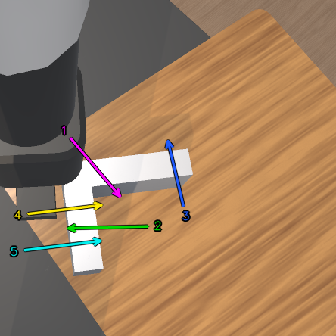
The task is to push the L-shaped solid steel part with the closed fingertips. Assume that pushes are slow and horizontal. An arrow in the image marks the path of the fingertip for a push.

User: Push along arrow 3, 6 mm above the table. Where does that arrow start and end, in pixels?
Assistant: From (183, 205) to (168, 141)

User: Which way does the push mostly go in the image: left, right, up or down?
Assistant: up

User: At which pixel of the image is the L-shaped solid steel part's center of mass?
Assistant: (107, 197)

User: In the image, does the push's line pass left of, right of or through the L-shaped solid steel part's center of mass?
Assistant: Right of it

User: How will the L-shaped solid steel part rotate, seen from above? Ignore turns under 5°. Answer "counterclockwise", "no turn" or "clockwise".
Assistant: counterclockwise
